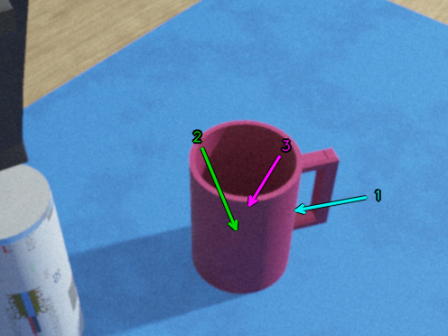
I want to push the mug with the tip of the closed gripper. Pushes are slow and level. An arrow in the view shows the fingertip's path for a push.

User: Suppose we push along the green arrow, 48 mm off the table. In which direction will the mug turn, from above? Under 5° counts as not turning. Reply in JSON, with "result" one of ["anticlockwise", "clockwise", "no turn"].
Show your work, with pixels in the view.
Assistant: The push goes from (202, 148) to (235, 229).
In the view, it goes mostly down.
The center of mass is at (251, 212).
The push's line passes left of the center of mass.
Pushing down, left of the center of mass, turns it counterclockwise.
Answer: {"result": "anticlockwise"}
